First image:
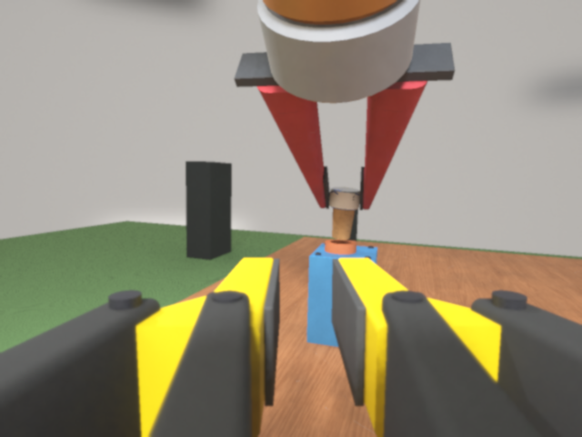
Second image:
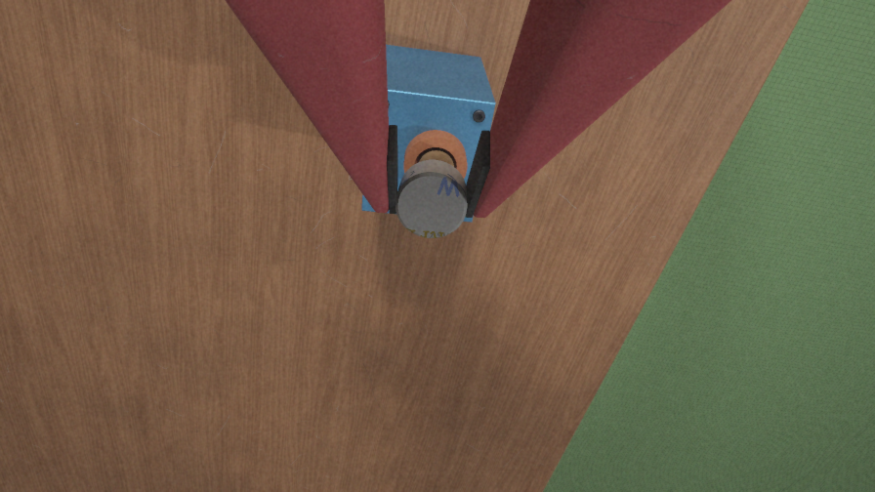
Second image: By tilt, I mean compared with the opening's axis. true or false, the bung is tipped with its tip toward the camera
false

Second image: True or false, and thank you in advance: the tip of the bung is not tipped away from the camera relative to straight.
False

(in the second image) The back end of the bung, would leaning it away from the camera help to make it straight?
Yes

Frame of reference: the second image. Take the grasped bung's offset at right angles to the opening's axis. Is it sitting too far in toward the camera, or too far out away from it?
Too far in toward the camera

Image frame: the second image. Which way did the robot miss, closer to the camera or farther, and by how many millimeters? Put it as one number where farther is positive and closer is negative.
-1.7 mm

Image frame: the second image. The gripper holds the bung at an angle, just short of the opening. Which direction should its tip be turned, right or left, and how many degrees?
Left, 3.1 degrees

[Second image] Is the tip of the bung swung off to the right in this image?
Yes.
